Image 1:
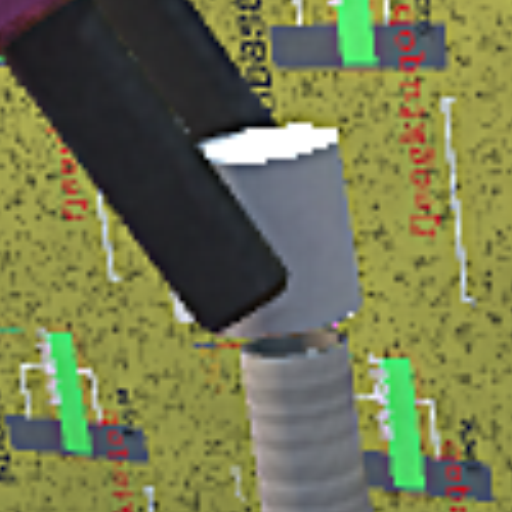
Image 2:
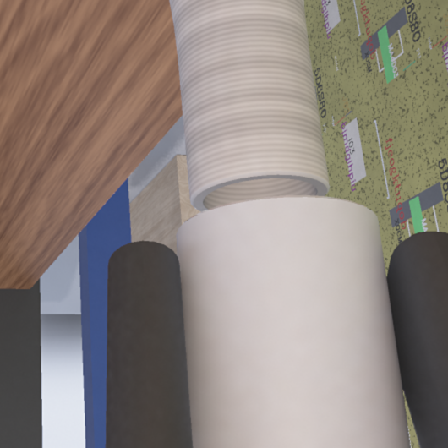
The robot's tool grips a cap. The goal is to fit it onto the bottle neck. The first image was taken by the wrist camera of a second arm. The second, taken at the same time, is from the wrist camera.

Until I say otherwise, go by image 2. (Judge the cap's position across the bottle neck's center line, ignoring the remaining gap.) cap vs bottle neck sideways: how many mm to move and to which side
1 mm, left

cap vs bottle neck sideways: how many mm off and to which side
1 mm, right

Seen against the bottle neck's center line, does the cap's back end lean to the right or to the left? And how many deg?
1° left

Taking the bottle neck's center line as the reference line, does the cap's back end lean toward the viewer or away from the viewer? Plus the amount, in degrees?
1° toward
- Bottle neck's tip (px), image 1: (293, 342)
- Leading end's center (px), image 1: (287, 314)
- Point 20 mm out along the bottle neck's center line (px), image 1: (274, 199)
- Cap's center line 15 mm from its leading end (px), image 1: (270, 208)
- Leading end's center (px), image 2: (275, 228)
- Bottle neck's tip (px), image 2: (259, 198)
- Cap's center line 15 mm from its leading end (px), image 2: (289, 375)
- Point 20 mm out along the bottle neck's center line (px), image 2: (282, 391)
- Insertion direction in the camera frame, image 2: [-0.06, -0.92, 0.40]
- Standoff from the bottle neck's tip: 4 mm
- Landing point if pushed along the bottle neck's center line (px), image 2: (271, 195)
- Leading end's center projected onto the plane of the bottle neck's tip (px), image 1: (291, 339)
